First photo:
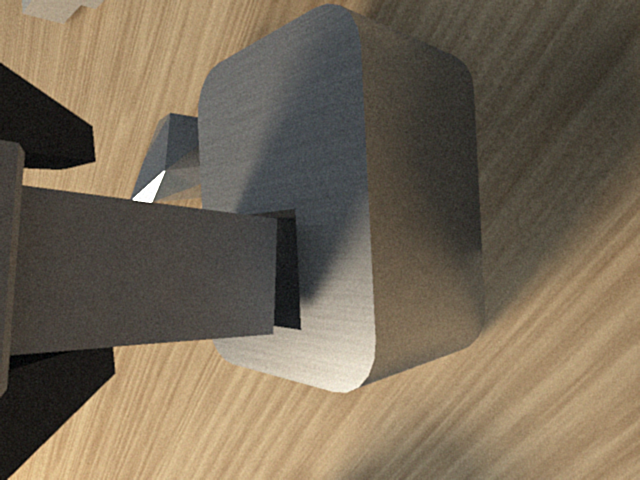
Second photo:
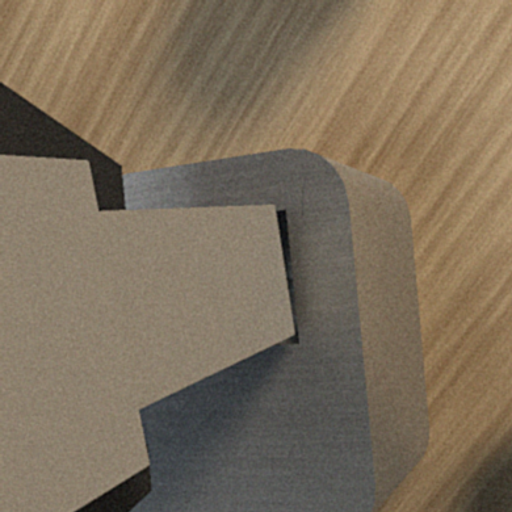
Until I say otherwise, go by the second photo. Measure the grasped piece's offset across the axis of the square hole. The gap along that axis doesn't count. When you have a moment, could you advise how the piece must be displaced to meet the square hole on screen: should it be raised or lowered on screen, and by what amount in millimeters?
Lowered, 1.2 mm
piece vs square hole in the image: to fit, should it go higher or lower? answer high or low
low
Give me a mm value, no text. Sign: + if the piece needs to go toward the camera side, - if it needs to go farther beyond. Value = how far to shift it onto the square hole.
-1.6
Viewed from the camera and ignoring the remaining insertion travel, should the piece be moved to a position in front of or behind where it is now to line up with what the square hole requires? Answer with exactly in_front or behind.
behind
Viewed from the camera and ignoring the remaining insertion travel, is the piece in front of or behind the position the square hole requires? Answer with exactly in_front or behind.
in_front
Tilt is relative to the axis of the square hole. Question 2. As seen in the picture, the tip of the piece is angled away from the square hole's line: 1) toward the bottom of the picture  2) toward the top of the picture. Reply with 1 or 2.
2
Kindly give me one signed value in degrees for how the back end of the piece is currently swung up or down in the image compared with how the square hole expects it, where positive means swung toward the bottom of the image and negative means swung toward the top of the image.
+6°
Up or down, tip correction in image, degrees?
Down 6°
